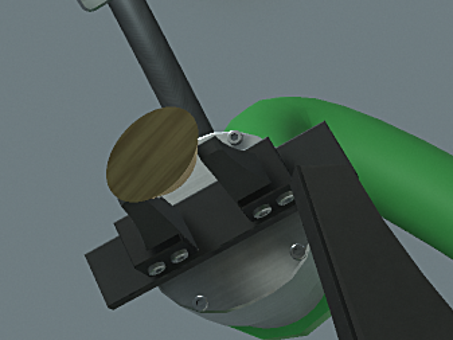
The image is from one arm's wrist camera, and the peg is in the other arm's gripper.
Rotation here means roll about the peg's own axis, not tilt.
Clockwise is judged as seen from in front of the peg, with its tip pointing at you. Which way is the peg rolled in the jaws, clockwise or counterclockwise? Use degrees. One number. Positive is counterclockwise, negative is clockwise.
18
